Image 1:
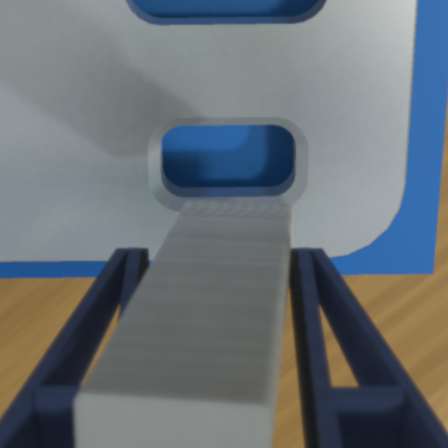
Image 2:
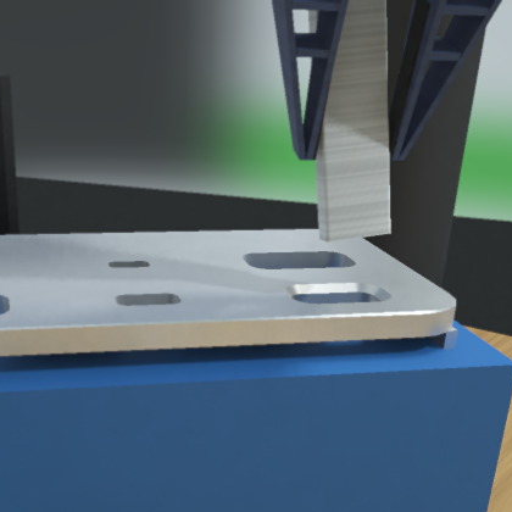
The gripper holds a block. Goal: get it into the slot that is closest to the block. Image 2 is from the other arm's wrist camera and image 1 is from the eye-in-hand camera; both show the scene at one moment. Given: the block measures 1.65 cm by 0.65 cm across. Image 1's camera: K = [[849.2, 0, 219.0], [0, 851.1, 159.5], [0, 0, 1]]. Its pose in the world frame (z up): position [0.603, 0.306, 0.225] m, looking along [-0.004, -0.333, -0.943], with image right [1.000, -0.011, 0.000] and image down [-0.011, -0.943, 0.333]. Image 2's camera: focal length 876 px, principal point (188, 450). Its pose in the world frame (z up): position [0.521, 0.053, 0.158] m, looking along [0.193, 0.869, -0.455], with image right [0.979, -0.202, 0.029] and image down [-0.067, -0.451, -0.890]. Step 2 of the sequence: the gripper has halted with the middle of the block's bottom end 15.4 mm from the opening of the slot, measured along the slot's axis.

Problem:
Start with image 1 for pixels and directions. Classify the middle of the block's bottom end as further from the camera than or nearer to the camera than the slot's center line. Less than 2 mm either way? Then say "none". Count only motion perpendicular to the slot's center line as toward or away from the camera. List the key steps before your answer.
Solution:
Image 1: leading end at (238, 222), slot at (228, 165)
Image 2: leading end at (354, 236), slot at (337, 292)
Let g be the gap along the axis, d the offset away from image 1's camera, and s the offset to the right in image 1
s ≈ 1.3 mm
In image 1 it looks 8.6 mm out along the axis: 0.34 g + 0.94 d - 0.01 s = 8.6
In image 2 it looks 14.0 mm out along the axis: 0.96 g - 0.26 d + 0.11 s = 14.0
Solving: g = 15.4 mm, d = 3.6 mm
So: further
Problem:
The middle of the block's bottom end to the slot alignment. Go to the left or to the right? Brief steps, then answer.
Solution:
Leading end at (238, 222), slot at (228, 165)
Gap along the axis ≈ 15.4 mm
Pushed straight in, it lands at (236, 185)
Its miss has a component of 7.7 px to the right
Scale that way ≈ 6.05 px/mm
Offset = 7.7 / 6.05 = 1.3 mm
So: left
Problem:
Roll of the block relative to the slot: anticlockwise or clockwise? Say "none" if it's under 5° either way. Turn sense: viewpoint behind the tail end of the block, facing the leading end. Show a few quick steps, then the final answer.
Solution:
Across its leading end, its midline runs from (183, 220) to (293, 225)
Matched to the slot, that would run from (183, 221) to (293, 224)
So it's rolled about 1° clockwise
So: none
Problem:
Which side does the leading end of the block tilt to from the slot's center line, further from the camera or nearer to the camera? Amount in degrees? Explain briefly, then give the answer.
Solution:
If it were straight, the block would be seen about 24° from end-on
It's seen about 18° from end-on
Its tail end leans 24 - 18 = 6° nearer to the camera, so its leading end points further from the camera
So: 6° further
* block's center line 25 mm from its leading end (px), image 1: (218, 285)
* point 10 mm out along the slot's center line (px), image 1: (228, 187)
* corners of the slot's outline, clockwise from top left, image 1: (157, 129), (297, 127), (296, 200), (160, 202)
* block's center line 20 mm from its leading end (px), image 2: (351, 150)
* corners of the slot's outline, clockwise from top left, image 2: (287, 287), (369, 284), (389, 298), (303, 302)
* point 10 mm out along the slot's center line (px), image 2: (341, 254)
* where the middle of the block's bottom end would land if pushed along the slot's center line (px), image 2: (347, 296)
